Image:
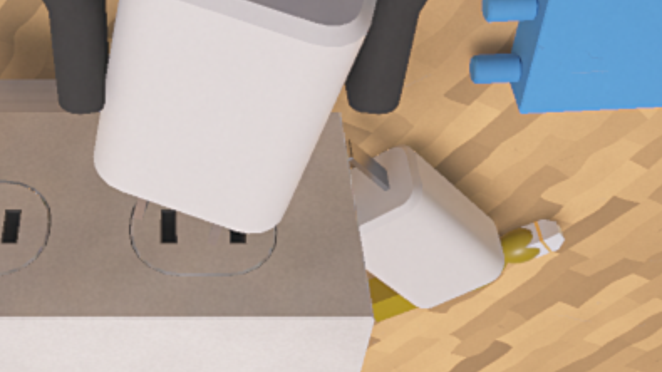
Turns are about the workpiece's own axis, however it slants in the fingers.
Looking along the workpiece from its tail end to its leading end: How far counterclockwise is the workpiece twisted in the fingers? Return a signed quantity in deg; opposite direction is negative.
-17
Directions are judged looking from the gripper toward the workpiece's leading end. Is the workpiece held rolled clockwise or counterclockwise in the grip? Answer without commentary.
Clockwise
